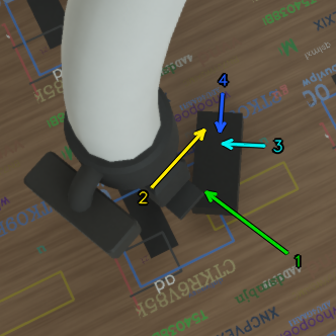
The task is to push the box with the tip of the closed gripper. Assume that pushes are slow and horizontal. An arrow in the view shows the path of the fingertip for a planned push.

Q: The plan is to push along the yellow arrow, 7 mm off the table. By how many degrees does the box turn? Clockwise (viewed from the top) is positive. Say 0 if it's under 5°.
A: 23
